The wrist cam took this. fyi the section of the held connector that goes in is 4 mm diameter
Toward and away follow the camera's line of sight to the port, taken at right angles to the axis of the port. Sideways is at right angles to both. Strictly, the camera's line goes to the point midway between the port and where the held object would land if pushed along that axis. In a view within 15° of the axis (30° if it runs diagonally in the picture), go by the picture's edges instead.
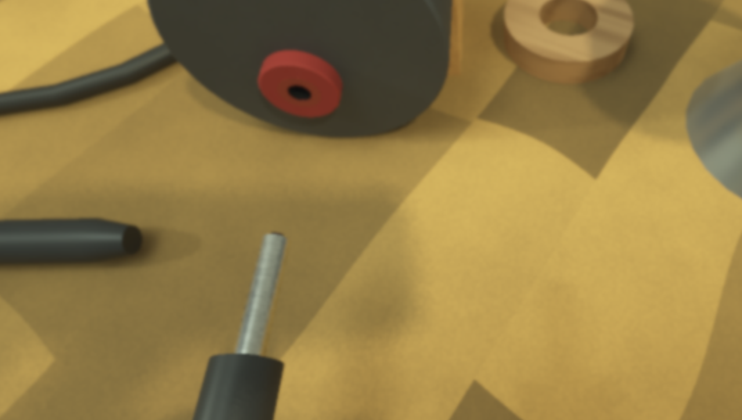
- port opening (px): (299, 92)
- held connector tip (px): (277, 236)
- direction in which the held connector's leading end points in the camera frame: [0.00, -0.86, 0.50]
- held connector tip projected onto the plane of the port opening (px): (317, 64)
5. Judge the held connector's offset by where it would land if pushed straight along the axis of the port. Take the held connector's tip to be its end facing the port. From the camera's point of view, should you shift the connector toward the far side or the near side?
The far side
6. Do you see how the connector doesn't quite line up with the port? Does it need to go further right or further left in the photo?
It needs to go further left.
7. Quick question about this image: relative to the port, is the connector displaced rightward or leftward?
It's displaced rightward.
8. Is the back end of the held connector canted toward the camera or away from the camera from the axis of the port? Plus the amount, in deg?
0 degrees
